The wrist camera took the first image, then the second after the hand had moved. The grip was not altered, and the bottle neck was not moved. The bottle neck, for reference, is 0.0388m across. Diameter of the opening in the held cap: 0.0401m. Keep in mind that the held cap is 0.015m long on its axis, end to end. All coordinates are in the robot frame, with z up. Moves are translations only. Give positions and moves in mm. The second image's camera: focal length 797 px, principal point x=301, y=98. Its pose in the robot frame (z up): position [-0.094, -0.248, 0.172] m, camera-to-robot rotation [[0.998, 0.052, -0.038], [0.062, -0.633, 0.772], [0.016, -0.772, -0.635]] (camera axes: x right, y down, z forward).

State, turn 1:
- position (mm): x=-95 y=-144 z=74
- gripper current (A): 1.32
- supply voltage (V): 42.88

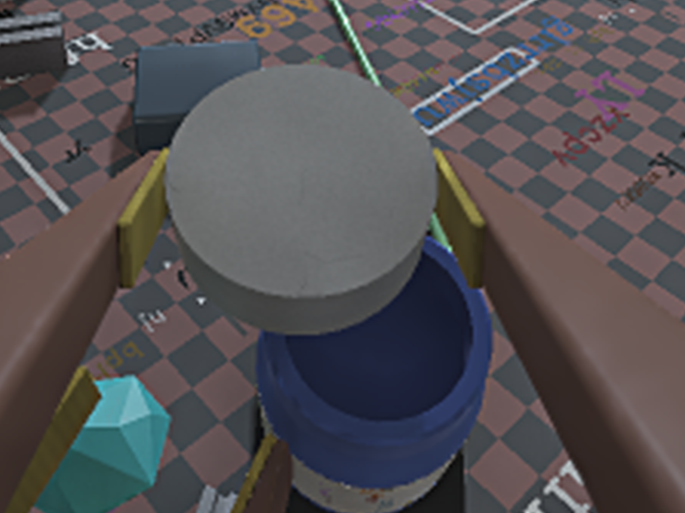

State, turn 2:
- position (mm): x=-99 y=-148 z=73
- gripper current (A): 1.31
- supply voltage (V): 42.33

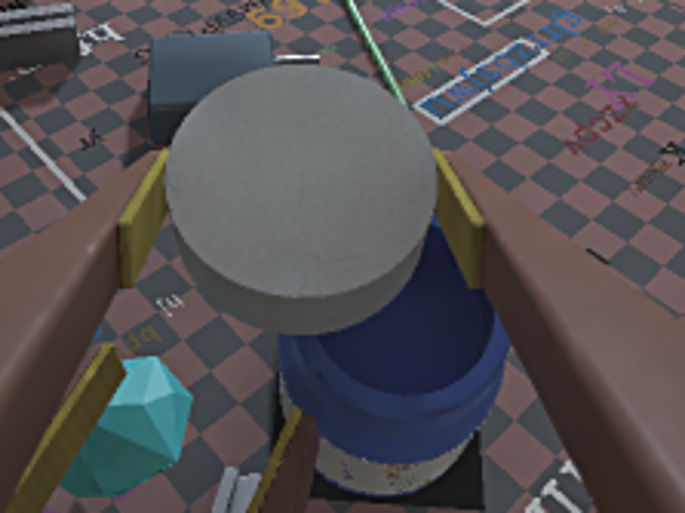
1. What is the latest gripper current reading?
1.31 A
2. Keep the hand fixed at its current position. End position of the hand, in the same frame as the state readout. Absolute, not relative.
x=-99 y=-148 z=73
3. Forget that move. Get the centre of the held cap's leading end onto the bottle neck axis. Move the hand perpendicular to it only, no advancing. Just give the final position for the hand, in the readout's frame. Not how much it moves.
x=-81 y=-162 z=69
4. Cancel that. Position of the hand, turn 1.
x=-95 y=-144 z=74
